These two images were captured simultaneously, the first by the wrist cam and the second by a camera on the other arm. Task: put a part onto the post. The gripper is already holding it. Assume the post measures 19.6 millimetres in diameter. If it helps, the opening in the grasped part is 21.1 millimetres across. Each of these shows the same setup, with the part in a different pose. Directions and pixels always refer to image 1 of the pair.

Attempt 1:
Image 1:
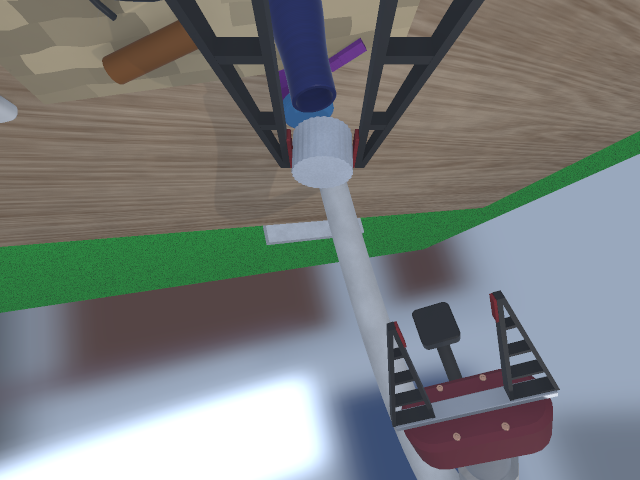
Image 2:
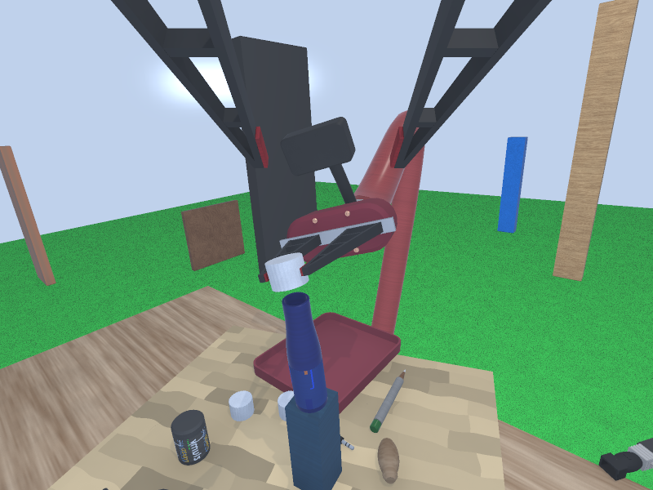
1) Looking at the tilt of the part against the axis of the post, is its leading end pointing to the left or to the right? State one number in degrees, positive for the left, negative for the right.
-10.5
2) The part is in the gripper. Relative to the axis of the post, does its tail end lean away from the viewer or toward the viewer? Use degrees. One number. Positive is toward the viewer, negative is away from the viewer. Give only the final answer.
+12.0
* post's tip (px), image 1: (314, 100)
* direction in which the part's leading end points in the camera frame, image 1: [0.00, -0.94, 0.34]

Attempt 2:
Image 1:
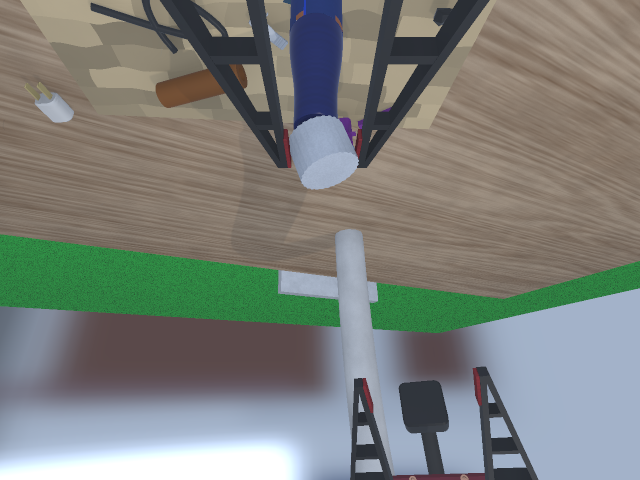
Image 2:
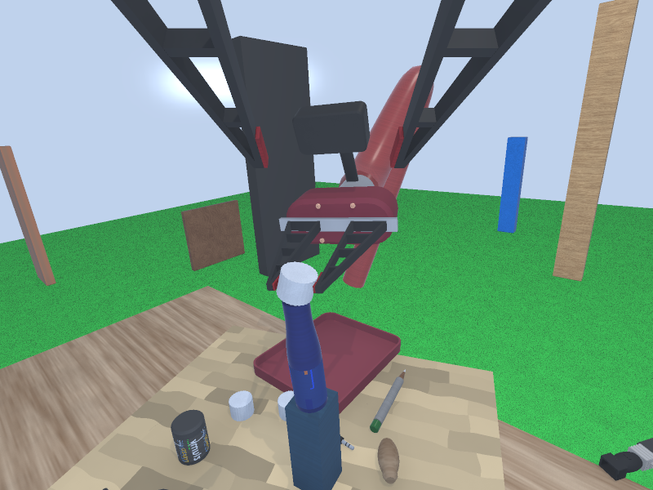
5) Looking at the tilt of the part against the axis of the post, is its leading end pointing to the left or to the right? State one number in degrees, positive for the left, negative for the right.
+19.5
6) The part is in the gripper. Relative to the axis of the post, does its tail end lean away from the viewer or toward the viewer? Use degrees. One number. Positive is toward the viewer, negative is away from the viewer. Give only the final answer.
+0.9
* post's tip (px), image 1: (315, 128)
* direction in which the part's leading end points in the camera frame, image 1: [-0.33, -0.88, 0.33]

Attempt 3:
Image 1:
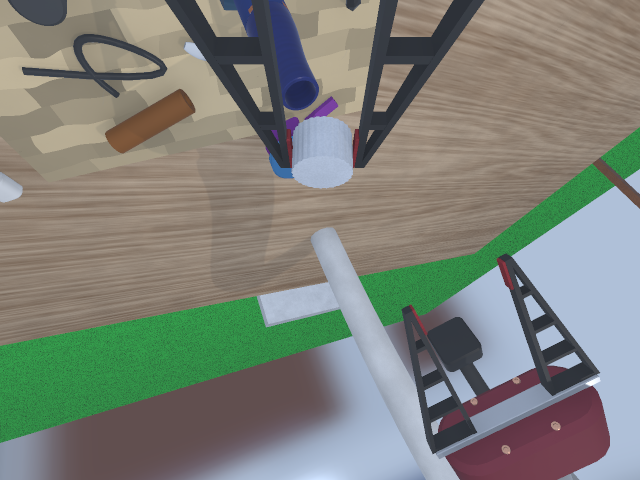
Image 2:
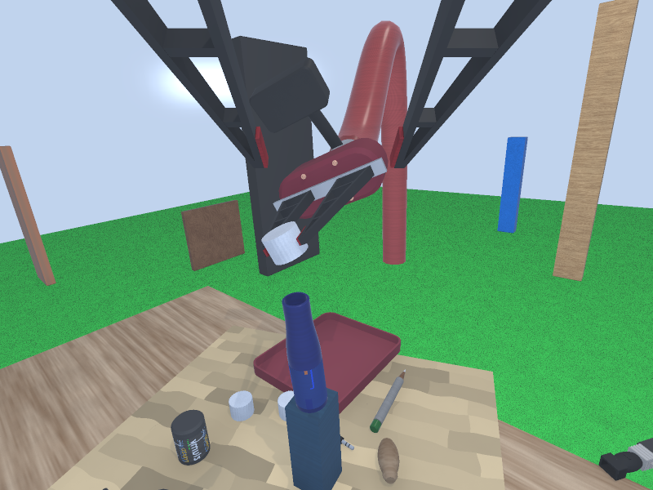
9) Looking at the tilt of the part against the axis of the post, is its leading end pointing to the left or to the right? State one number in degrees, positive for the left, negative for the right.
-20.0
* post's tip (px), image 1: (300, 95)
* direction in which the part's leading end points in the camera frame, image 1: [0.00, -0.94, 0.34]

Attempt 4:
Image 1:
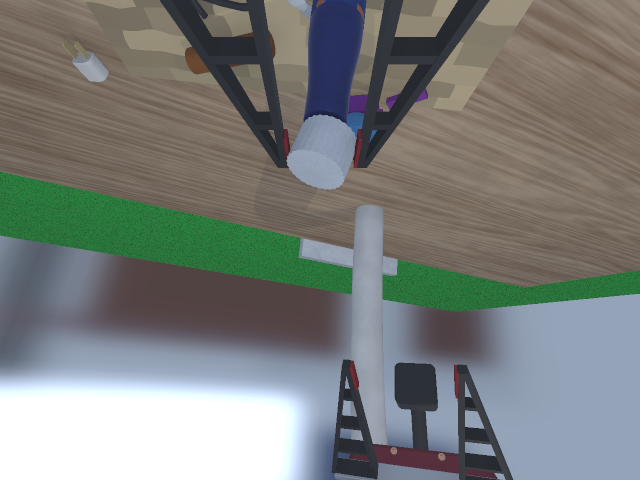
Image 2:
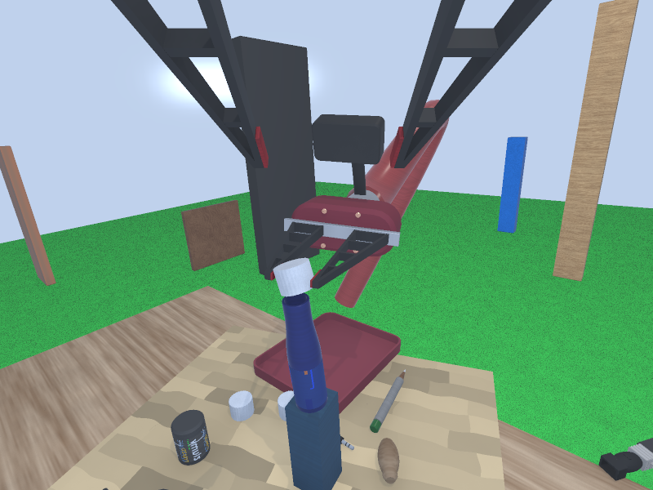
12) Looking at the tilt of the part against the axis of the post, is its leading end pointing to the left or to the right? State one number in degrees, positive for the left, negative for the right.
-14.0
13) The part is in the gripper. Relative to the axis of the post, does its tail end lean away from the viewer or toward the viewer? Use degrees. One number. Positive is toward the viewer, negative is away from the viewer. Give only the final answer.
+8.6
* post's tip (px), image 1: (325, 123)
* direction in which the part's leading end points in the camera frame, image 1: [0.34, -0.87, 0.37]

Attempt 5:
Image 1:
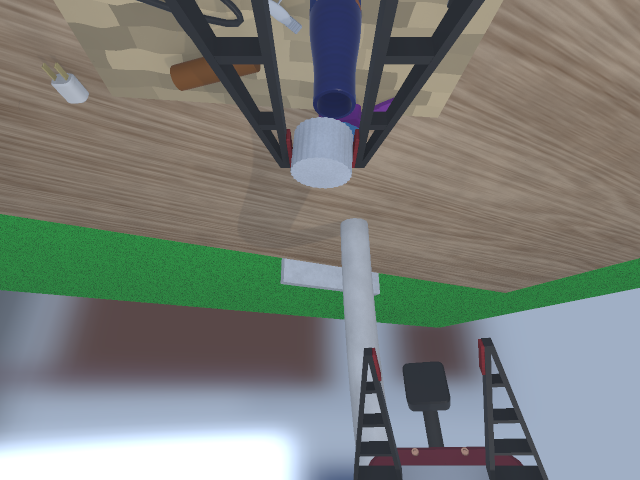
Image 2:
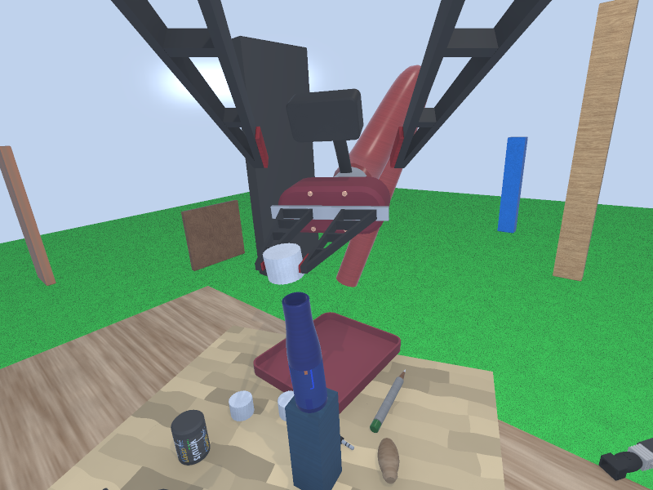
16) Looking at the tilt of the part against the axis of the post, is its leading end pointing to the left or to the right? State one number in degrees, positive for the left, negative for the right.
-2.4
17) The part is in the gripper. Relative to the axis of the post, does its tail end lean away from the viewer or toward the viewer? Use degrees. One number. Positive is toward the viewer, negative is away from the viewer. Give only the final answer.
-0.4
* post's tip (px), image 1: (334, 105)
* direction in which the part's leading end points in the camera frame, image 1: [0.07, -0.95, 0.31]
